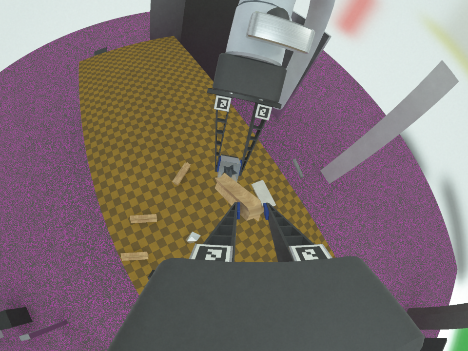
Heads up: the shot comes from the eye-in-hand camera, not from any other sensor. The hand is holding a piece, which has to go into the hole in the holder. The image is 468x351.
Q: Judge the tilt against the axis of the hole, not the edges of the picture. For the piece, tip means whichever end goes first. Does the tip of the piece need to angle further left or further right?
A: Further right
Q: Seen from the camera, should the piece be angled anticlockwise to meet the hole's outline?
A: No
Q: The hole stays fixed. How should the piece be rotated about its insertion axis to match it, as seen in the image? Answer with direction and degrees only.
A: clockwise 10 degrees
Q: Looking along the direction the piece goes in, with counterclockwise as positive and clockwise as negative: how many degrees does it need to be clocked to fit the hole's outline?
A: -10°
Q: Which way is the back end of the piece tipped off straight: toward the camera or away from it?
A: The back end is tipped away from the camera.
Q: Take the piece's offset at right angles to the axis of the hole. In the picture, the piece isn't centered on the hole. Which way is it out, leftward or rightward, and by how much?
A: Leftward, 10 mm
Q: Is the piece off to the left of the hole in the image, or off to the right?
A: It's off to the left.
